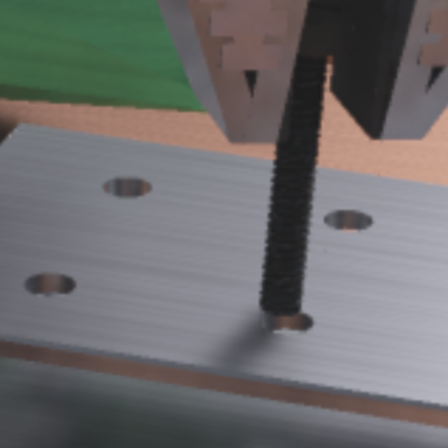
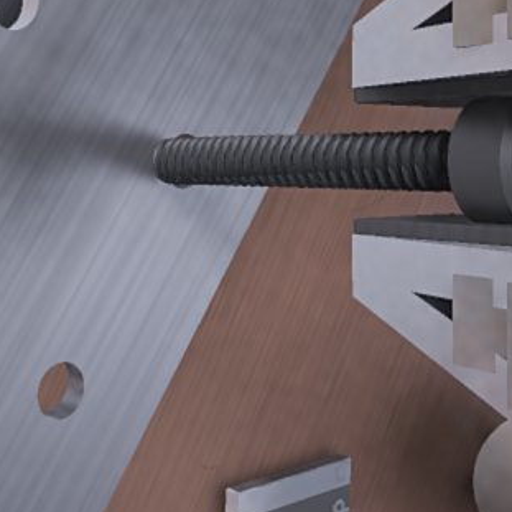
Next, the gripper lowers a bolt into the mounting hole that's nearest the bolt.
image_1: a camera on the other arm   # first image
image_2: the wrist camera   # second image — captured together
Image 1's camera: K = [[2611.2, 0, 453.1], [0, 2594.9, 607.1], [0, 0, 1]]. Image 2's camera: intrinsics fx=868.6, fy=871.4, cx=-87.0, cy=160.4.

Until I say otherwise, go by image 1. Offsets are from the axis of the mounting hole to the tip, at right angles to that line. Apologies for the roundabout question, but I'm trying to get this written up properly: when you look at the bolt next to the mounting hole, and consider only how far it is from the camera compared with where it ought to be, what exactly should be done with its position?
Move it closer to the camera
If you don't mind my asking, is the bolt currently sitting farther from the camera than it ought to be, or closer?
farther
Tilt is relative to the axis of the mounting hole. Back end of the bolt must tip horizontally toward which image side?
Left
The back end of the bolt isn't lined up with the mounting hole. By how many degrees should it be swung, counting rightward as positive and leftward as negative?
-4°
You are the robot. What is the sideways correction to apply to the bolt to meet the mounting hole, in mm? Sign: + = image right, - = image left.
+0.7 mm
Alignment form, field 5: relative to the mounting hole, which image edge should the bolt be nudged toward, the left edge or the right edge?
Right edge
